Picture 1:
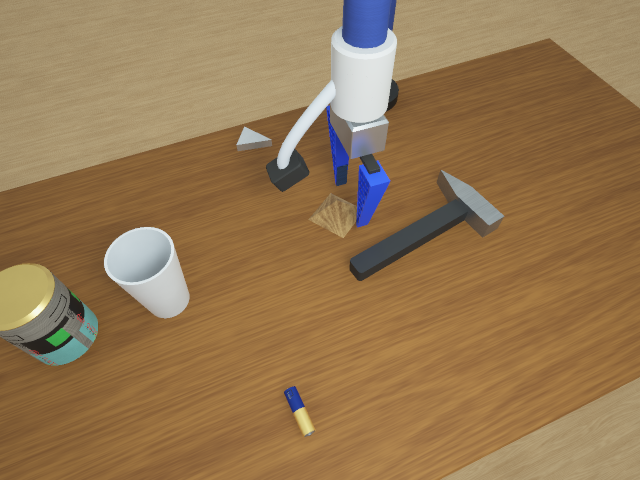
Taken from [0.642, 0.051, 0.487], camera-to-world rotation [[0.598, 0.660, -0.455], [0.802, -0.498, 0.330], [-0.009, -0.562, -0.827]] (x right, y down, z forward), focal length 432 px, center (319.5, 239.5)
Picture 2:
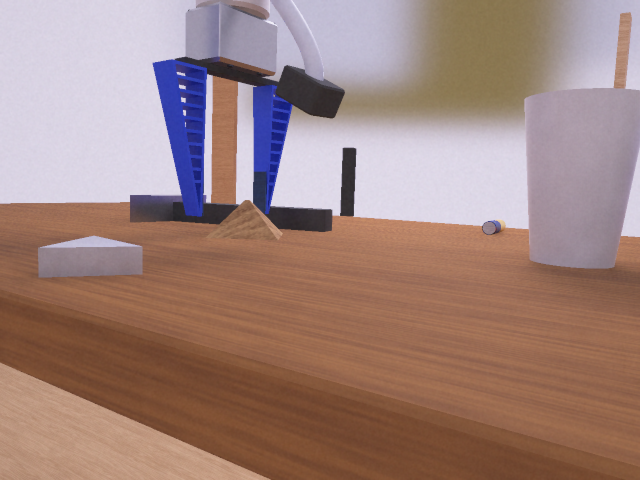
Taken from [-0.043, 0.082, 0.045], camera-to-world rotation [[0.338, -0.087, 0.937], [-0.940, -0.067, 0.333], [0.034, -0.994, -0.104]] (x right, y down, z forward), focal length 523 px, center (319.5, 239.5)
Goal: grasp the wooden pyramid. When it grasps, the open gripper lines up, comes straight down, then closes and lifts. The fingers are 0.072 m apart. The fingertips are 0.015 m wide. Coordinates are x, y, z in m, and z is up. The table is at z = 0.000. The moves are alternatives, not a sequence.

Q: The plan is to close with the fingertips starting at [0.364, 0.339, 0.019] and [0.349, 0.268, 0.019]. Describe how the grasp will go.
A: It slips out of the fingers as they lift.

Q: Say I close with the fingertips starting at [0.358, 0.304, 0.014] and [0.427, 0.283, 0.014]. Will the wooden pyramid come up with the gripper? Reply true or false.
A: false
